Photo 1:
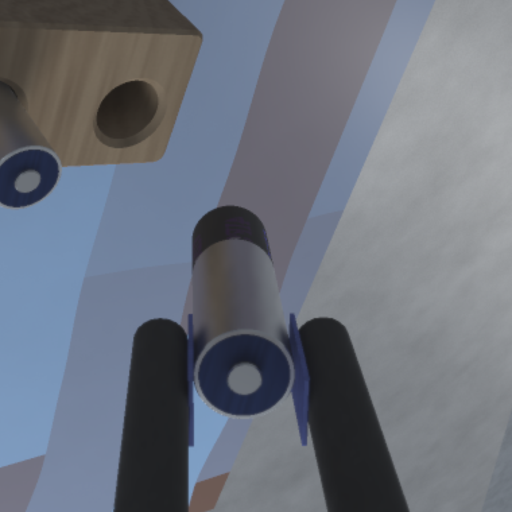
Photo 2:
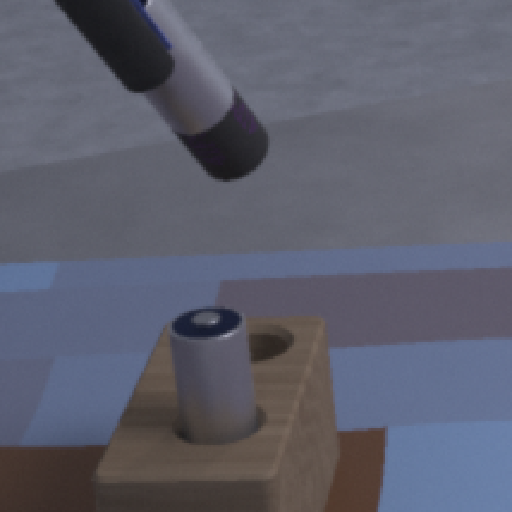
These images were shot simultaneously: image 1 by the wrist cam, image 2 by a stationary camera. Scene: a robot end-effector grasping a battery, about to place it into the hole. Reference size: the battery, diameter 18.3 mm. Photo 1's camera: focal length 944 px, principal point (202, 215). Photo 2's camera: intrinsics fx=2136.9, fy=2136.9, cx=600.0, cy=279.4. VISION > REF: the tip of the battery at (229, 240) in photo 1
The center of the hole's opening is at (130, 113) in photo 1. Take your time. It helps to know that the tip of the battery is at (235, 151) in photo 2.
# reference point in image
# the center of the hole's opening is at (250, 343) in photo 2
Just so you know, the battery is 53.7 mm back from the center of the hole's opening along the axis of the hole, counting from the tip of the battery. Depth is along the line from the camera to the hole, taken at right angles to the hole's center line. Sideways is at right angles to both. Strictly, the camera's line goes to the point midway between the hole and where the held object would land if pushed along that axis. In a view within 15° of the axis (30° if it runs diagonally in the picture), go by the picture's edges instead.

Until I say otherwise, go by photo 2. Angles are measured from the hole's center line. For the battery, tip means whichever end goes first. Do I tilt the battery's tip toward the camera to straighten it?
Yes.
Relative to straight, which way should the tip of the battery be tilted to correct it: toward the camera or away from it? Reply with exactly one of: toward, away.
toward
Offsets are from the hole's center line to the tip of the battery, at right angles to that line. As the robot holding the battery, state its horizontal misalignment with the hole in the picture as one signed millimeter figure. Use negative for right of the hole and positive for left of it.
-2.2 mm
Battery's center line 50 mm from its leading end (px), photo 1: (240, 336)
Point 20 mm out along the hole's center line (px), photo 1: (164, 154)
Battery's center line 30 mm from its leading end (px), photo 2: (183, 84)
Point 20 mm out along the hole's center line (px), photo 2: (242, 274)
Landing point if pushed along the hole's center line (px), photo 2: (258, 342)
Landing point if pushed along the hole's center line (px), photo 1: (130, 120)
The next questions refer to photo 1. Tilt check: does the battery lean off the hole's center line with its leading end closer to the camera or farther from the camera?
Farther
